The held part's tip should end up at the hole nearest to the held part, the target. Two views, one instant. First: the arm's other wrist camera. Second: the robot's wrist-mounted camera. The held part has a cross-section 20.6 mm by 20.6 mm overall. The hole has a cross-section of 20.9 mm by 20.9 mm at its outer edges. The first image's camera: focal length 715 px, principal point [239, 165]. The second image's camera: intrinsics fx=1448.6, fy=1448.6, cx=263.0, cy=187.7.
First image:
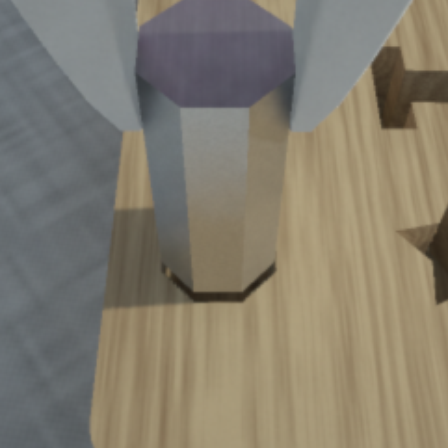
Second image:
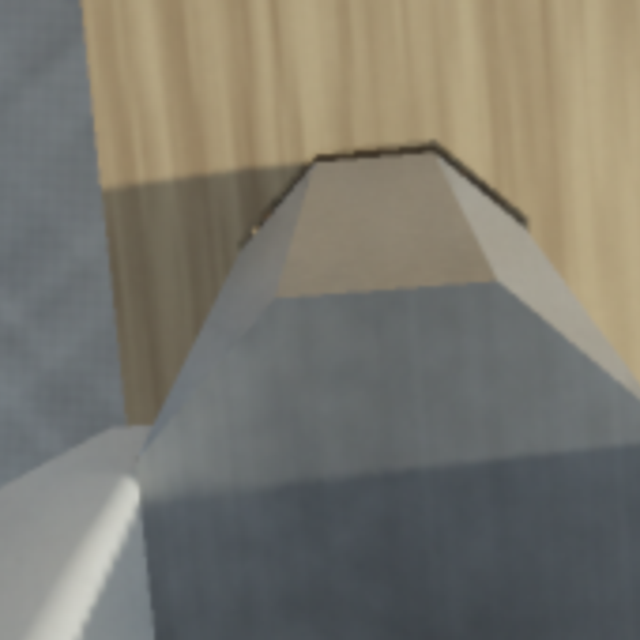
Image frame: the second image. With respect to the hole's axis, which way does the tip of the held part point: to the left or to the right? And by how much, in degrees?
0 deg
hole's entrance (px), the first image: [218, 250]
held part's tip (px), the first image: [218, 241]
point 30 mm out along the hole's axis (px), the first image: [217, 153]
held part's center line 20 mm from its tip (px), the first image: [217, 178]
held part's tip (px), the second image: [386, 298]
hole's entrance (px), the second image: [386, 288]
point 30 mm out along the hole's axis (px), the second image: [395, 393]
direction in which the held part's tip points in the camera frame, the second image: [0.07, -0.12, 0.99]
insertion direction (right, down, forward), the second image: [0.07, -0.12, 0.99]
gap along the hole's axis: 3 mm
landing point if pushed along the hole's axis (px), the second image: [385, 289]
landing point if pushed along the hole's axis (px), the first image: [218, 250]
